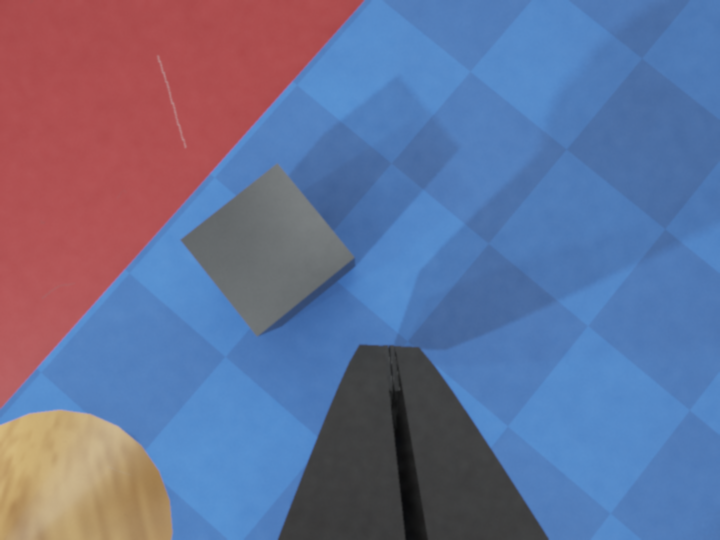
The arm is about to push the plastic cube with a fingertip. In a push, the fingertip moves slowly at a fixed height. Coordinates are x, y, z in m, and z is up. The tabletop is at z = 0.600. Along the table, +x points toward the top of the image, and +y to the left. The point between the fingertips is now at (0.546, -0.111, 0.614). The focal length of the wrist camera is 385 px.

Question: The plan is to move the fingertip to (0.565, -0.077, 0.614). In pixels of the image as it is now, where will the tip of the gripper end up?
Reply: (273, 306)

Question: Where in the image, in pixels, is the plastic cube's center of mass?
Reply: (279, 255)

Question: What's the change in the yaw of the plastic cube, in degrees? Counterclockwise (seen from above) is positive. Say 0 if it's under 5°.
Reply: -36

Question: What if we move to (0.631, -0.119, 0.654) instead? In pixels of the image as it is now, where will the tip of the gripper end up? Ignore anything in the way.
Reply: (435, 3)
